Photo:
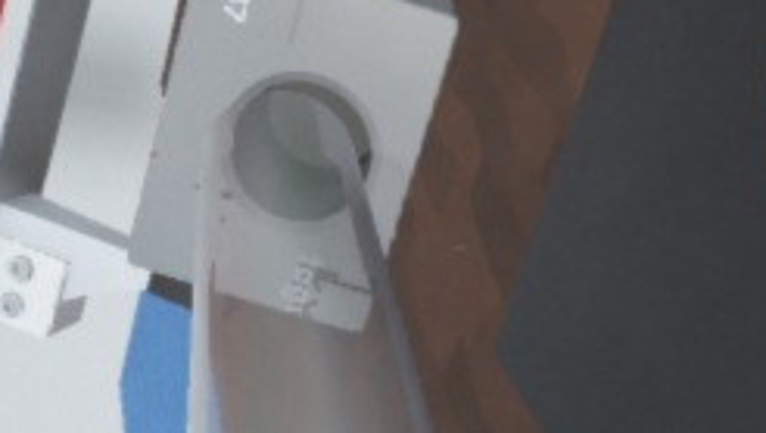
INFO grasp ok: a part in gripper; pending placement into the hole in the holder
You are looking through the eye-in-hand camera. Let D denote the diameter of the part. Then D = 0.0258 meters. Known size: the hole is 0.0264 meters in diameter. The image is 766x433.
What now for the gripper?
Tilt the part's rear end 8° left and 10° up in the image, pivoting on its tip. Shift the part 1.0 mm right and 2.5 mm down in the image. Then slide it straight in.

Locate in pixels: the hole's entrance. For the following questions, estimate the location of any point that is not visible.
(300, 154)

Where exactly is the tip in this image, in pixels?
(278, 164)

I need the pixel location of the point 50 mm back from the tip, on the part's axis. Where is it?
(293, 293)

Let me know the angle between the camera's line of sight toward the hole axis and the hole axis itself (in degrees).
11°

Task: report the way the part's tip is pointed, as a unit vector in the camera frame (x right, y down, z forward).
[-0.17, -0.48, 0.86]

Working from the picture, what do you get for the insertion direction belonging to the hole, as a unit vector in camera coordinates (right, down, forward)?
[-0.03, -0.33, 0.94]

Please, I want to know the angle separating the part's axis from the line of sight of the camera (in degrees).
20°

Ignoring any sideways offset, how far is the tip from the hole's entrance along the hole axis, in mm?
Hard to tell from nearly end-on: about 13 to 38 mm. A look from the side would settle it.

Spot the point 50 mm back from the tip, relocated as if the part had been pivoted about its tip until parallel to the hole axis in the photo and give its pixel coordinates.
(232, 233)

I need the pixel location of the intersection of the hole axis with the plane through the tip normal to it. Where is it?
(285, 179)
